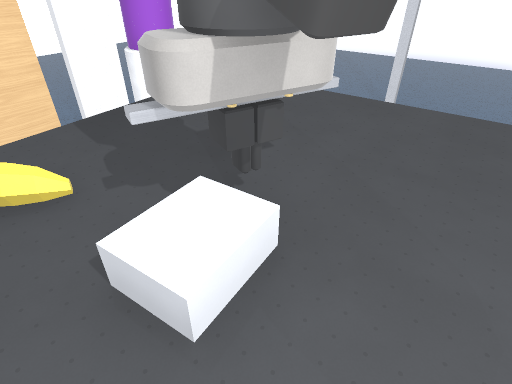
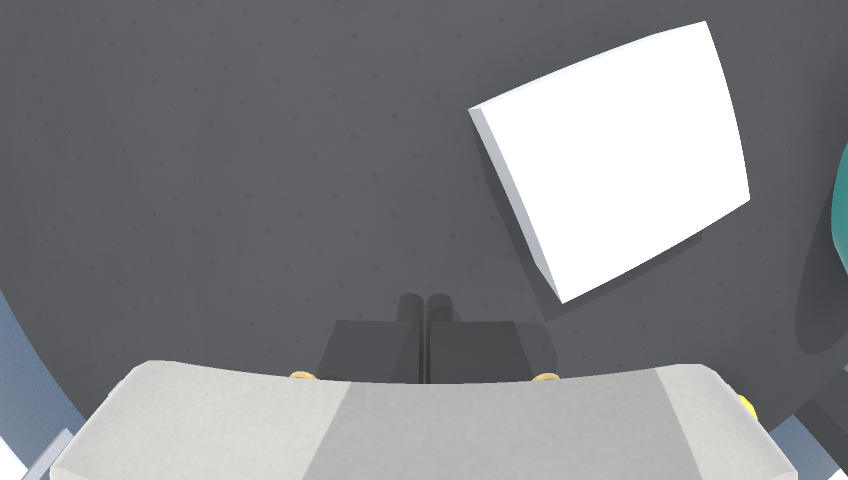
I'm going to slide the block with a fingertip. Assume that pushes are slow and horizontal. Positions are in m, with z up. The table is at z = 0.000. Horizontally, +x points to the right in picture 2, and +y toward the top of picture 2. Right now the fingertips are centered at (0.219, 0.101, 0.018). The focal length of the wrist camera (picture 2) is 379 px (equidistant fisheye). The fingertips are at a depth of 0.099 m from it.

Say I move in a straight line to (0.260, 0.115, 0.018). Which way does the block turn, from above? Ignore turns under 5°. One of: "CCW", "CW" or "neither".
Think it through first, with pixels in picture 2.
The push goes from (425, 319) to (579, 270).
In picture 2, it goes mostly right.
The center of mass is at (621, 151). Projected to the push's height, it's at (630, 153).
The push's line passes below the center of mass.
Pushing right, below the center of mass, turns it counterclockwise.
Answer: CCW
